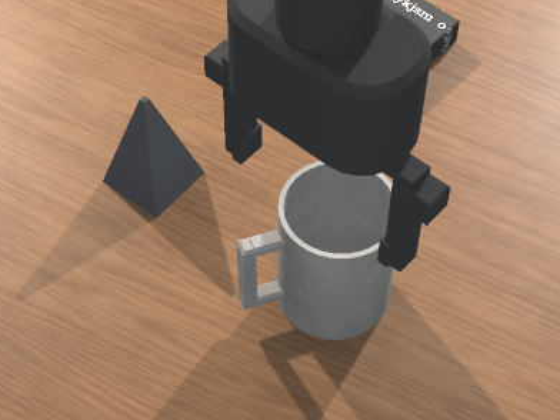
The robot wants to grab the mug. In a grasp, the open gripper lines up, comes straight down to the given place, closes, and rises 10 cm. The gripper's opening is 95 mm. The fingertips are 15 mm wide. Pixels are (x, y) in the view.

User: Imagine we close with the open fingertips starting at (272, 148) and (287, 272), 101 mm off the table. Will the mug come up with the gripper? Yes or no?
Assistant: No
